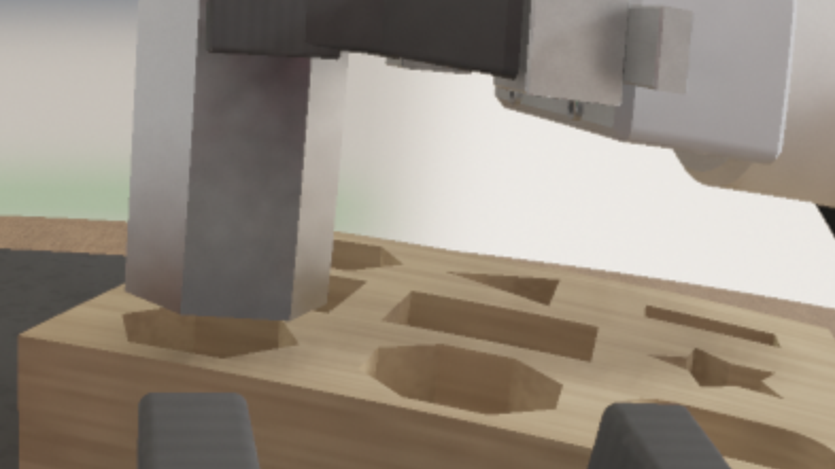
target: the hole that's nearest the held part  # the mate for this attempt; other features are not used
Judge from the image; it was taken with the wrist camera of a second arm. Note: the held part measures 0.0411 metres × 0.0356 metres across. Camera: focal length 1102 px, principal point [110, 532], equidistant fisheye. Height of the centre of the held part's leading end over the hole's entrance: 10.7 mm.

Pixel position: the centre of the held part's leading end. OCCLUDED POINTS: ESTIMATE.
[226, 297]
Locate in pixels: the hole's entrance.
[208, 328]
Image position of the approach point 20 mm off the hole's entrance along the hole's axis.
[212, 238]
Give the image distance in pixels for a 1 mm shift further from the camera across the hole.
1.3
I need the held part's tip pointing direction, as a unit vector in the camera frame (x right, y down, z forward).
[-0.04, 0.91, 0.42]
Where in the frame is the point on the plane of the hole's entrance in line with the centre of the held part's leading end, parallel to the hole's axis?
[223, 347]
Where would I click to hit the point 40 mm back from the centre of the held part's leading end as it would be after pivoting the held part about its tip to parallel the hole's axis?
[237, 99]
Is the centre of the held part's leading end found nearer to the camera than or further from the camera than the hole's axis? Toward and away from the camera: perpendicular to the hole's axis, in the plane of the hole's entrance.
nearer
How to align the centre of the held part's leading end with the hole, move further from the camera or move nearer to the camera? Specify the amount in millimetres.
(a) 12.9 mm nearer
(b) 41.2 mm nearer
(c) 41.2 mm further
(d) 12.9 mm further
d
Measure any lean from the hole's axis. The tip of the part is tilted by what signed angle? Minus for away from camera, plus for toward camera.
+3°
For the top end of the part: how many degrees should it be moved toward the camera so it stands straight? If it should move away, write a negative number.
+3°
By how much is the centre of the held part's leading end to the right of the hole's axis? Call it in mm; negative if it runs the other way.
3.5
